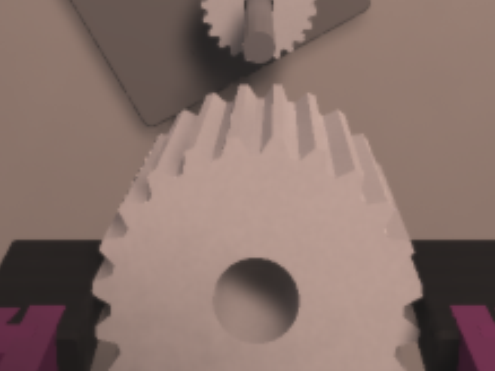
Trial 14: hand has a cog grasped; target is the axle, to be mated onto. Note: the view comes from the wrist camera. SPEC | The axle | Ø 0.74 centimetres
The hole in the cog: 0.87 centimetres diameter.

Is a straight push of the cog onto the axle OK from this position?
No. Tilt the cog's rear end 5.7 degrees further from the camera, pivoting on its leading end. Then push it straight on.
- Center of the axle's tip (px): (259, 47)
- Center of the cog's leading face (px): (261, 210)
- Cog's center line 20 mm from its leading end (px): (257, 283)
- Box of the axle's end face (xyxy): [243, 31, 275, 63]
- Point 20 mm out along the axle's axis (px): (259, 74)
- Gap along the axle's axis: 77.3 mm
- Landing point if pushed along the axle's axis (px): (259, 48)
